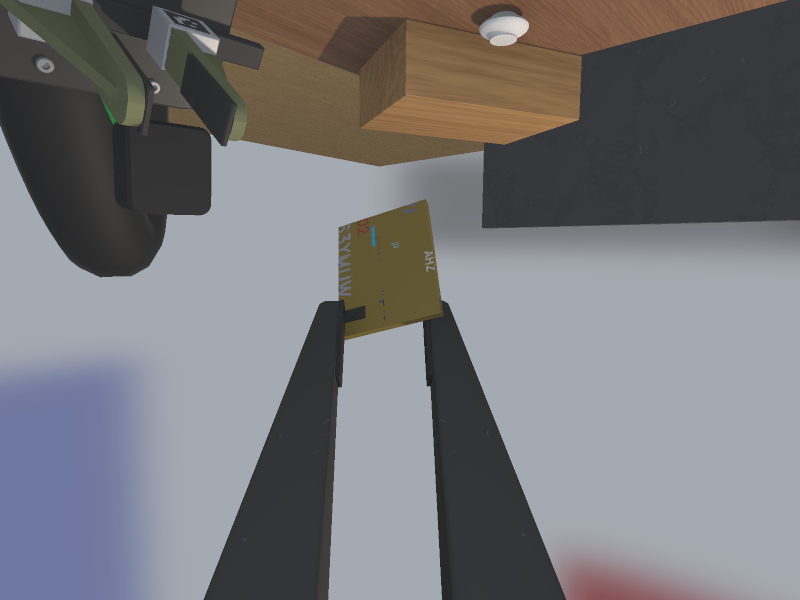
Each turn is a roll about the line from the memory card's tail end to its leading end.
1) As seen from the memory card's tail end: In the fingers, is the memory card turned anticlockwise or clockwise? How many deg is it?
23 degrees anticlockwise

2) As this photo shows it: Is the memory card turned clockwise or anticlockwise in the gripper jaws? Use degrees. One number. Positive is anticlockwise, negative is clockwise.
23

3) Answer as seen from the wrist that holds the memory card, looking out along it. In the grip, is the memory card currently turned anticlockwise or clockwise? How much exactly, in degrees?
23 degrees anticlockwise

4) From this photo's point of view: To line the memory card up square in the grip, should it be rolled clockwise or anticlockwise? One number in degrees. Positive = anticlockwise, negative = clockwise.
-23
